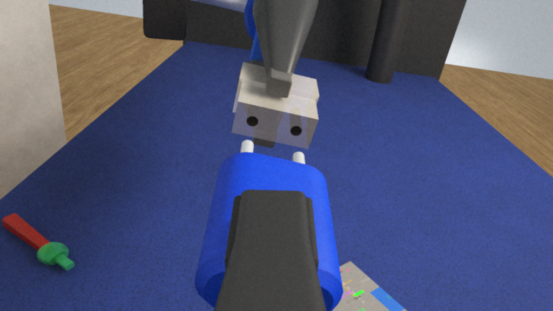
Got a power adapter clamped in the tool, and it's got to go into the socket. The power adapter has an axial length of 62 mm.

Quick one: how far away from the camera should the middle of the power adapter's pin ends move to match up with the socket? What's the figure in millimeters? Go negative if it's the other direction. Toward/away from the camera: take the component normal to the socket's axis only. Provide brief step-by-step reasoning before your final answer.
Leading end at [273, 150], socket at [274, 126]
Gap along the axis ≈ 24.7 mm
Pushed straight in, it lands at [274, 117]
Its miss has a component of 9.1 px toward the camera
Scale that way ≈ 2.08 px/mm
Offset = 9.1 / 2.08 = 4.4 mm
Final answer: +4.4

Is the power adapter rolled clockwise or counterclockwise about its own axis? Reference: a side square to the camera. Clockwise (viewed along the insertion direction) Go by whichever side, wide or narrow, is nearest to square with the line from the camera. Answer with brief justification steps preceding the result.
Across its leading end, its midline runs from [242, 142] to [303, 157]
Square to the camera, that would run from [241, 149] to [305, 150]
So it's rolled about 13° clockwise
Final answer: Clockwise

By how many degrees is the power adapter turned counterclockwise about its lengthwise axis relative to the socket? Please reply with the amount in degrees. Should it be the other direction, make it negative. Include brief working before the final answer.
Across its leading end, its midline runs from [242, 142] to [303, 157]
Matched to the socket, that would run from [241, 143] to [303, 156]
So it's rolled about 1° clockwise
Final answer: -1

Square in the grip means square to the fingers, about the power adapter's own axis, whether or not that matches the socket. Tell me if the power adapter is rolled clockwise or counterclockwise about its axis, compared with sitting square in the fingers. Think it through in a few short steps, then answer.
Across its leading end, its midline runs from [242, 142] to [303, 157]
Square in the fingers, that would run from [241, 149] to [305, 150]
So it's rolled about 14° clockwise
Final answer: Clockwise
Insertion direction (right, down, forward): [0.01, -0.57, 0.82]
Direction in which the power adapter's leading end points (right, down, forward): [0.01, -0.57, 0.82]
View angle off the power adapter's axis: 34°
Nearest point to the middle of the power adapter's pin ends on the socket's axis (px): [273, 159]
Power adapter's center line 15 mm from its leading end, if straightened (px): [272, 175]
